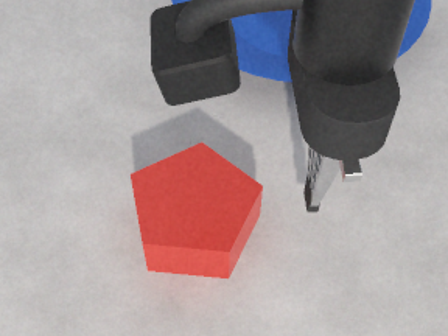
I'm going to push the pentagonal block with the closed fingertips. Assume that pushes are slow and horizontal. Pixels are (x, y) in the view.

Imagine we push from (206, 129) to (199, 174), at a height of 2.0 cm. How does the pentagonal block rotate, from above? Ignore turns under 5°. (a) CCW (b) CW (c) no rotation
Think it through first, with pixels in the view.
In the view, it goes mostly down.
The center of mass is at (194, 213).
The push's line passes through the center of mass.
Pushing down, through the center of mass, slides it with almost no turn.
Answer: c
